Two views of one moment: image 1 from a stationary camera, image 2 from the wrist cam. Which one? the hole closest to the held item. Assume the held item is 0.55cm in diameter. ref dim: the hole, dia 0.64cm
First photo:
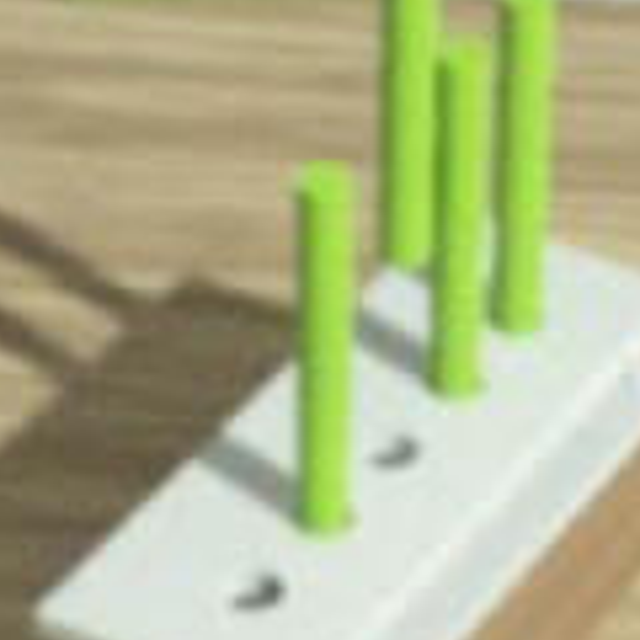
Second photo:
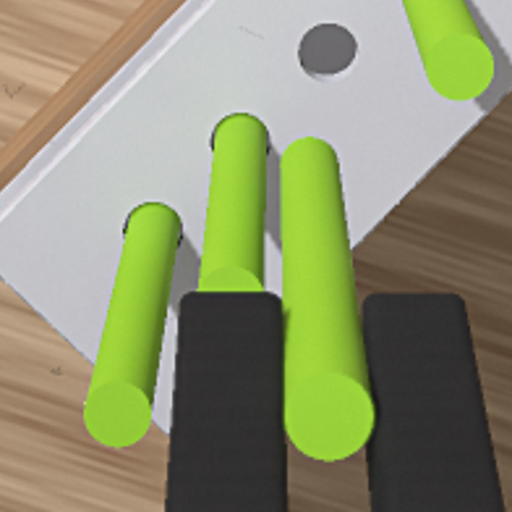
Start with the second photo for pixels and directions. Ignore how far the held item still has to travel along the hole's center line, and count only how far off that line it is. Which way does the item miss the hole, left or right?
left

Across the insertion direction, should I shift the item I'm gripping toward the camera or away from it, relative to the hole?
I should shift it toward the camera.

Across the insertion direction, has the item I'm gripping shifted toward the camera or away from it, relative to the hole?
It has shifted away from the camera.

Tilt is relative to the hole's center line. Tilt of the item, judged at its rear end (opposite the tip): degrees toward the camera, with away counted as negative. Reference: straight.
2°

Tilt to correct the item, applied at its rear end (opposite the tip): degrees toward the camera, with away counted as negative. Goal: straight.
-2°
